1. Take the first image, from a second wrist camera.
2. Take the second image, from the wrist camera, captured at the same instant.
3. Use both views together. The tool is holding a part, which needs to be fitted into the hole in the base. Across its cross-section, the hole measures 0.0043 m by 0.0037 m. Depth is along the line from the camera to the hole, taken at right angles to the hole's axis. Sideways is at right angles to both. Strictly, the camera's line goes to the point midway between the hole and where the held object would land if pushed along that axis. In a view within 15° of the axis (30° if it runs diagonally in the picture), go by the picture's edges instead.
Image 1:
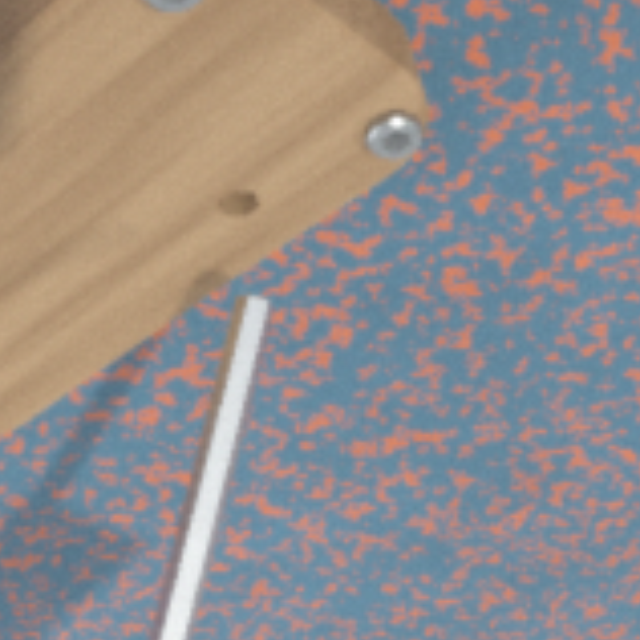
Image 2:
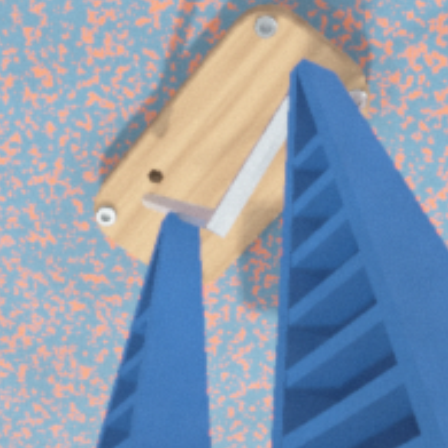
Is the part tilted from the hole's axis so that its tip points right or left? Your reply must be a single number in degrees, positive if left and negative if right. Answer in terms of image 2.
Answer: 9

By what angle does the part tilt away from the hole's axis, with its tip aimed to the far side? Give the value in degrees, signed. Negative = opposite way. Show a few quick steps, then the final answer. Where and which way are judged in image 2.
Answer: Tip at [148, 199]
50 mm back along its center line: [188, 211]
If it were straight, that would be at [110, 309]
The difference has a component of 102.8 px to the near side
At about 4.69 px/mm, that's 102.8 / 4.69 = 21.9 mm
Its back end leans asin(21.9 / 50) = 26° that way, so its tip points to the far side
Answer: 26

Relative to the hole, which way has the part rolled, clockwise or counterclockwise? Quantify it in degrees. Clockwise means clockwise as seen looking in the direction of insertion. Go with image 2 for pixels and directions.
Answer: Hard to tell from this view: somewhere between 19° clockwise and 13° counterclockwise. I'd look again from closer, or from another side.
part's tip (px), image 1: [256, 300]
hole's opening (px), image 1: [238, 204]
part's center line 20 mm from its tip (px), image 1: [204, 505]
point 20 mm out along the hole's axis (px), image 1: [264, 369]
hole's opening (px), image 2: [155, 176]
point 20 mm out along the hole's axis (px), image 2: [143, 210]
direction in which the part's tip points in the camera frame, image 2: [-0.26, 0.06, 0.96]
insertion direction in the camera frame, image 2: [0.04, -0.31, 0.95]
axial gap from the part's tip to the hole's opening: 12.6 mm
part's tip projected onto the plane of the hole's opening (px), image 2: [155, 178]
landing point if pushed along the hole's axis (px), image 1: [239, 199]
